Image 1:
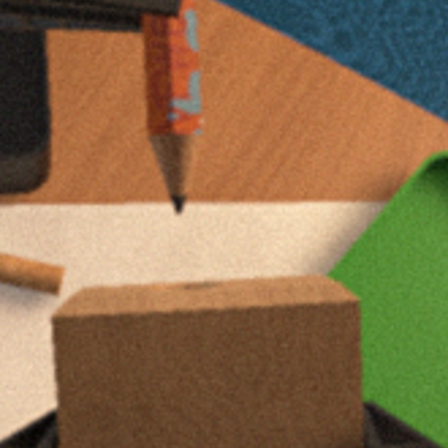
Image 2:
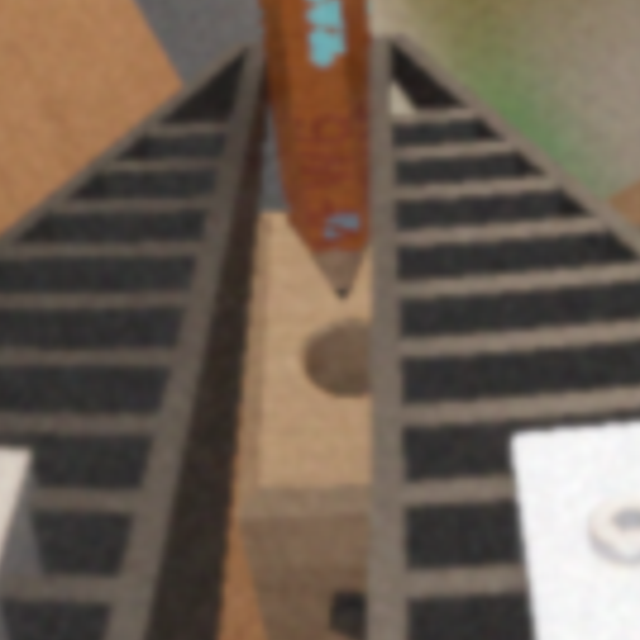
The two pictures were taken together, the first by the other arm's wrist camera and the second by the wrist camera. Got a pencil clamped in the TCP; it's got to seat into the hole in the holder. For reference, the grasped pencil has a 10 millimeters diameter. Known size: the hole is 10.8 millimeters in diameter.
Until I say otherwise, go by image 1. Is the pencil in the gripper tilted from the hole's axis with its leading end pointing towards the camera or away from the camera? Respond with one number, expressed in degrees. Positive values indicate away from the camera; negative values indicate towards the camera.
0
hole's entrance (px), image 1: (184, 286)
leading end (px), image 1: (179, 214)
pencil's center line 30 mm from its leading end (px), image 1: (169, 29)
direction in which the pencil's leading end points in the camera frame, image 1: [0.05, 1.00, 0.03]
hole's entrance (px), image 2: (350, 358)
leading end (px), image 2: (343, 297)
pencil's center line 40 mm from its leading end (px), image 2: (314, 16)
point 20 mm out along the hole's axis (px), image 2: (338, 243)
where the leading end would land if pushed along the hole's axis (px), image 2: (349, 360)
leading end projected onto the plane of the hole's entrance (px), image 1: (182, 286)
